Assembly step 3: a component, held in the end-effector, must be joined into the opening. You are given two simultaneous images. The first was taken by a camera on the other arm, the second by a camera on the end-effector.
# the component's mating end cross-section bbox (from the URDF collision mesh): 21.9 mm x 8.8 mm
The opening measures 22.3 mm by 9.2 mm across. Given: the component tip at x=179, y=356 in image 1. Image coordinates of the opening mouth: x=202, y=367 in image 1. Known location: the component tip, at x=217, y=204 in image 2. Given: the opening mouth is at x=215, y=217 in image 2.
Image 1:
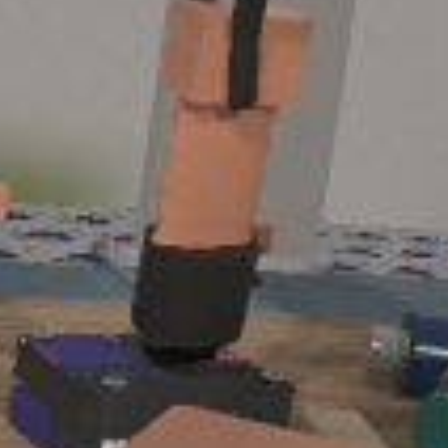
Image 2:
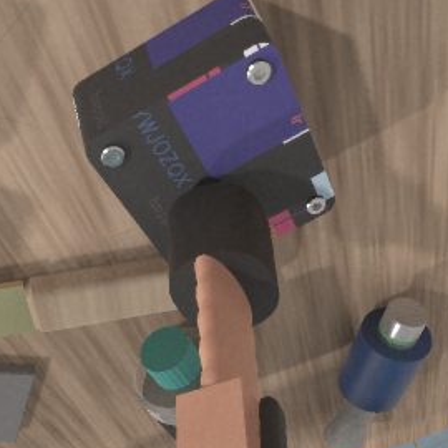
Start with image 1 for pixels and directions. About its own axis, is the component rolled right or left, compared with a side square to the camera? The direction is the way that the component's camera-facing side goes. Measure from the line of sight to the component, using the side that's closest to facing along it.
right
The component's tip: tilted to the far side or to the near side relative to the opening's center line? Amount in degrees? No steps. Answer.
far side, 11°
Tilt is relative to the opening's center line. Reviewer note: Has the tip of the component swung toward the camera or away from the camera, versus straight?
The tip has swung 11° away from the camera.
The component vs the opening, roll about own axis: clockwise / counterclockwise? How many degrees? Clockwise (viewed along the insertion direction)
clockwise, 1°
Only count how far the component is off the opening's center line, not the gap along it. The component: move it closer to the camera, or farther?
Farther
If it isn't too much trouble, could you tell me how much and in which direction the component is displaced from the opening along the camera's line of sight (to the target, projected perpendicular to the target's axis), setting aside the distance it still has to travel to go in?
1 mm toward the camera
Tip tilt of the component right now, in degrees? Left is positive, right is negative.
+2°
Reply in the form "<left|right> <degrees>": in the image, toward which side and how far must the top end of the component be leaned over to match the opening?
left 2
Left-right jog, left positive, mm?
-6 mm
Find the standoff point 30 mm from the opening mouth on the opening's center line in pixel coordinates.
x=222, y=246
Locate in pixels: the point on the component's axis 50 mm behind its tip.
x=217, y=159
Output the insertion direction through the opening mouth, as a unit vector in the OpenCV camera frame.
[-0.13, 0.97, 0.23]
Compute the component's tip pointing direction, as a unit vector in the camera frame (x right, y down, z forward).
[-0.13, 0.90, 0.41]
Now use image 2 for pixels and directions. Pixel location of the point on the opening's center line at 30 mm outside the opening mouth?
x=246, y=301
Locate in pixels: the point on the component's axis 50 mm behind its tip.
x=230, y=362
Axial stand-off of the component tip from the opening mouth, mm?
2 mm
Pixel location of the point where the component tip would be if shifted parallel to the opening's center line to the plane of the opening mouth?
x=215, y=199
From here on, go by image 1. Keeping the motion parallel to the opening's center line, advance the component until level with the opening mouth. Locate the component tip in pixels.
x=178, y=365
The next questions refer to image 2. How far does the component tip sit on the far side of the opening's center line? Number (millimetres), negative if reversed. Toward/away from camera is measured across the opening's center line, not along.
-6
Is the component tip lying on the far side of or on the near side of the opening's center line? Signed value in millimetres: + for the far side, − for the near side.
-6
